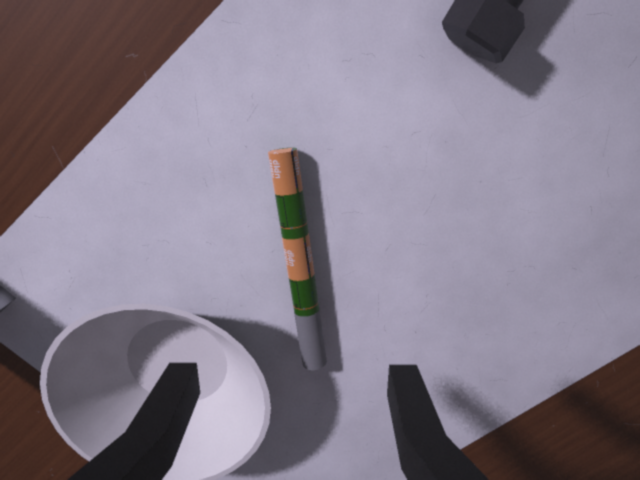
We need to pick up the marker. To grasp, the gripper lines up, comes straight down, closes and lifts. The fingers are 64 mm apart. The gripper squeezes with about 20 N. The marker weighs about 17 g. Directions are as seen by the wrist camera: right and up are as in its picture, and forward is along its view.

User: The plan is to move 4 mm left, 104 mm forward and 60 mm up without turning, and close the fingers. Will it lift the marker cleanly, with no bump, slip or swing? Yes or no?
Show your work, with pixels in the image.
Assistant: Open fingertips: (242, 216) and (352, 217)
Their height above the table: 6 mm
Way in: clear.
The fingers overlap it by 10 mm from their tips.
Width at the pads: 16 mm
Once gripped, the pads press on it head-on.
Weight: about 17 g
Center of mass: (300, 267), 31 mm horizontally from the middle of where it's gripped
The pads can hold that.
Answer: Yes
